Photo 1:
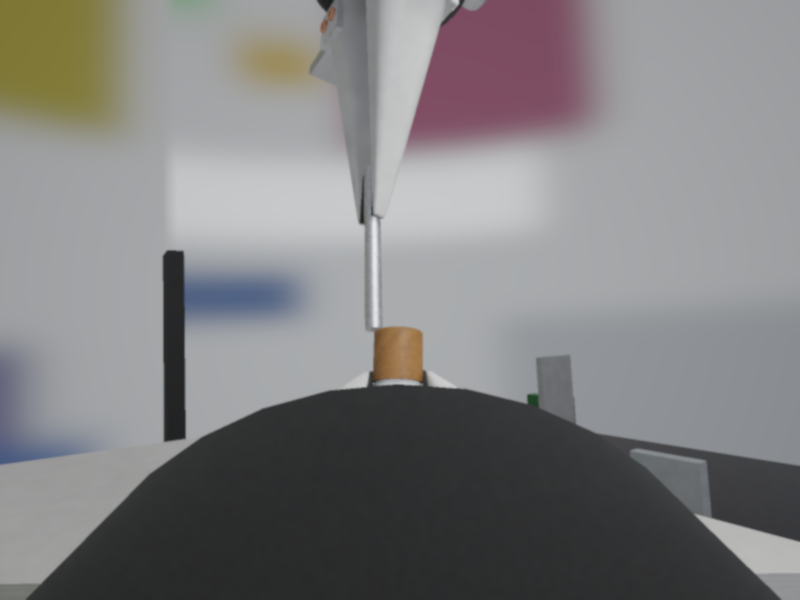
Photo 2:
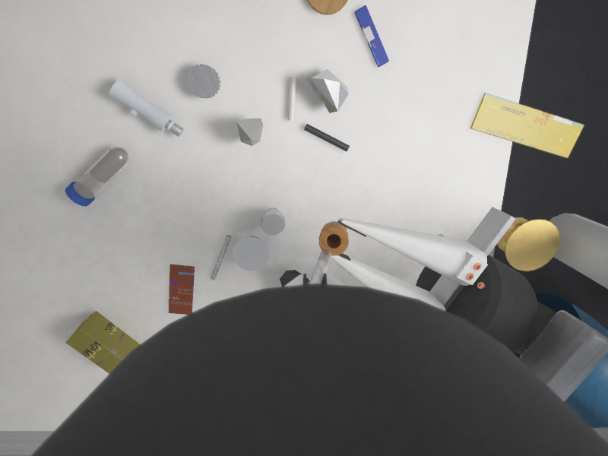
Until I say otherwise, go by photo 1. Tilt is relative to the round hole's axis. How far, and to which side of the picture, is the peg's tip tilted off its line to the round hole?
3° to the right
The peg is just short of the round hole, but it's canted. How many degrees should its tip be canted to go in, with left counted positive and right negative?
+3°
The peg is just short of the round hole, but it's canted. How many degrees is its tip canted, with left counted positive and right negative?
-3°
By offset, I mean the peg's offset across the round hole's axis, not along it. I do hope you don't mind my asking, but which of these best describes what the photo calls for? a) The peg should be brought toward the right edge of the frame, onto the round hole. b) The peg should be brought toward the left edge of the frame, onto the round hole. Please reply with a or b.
a
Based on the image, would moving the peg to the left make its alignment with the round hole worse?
Yes
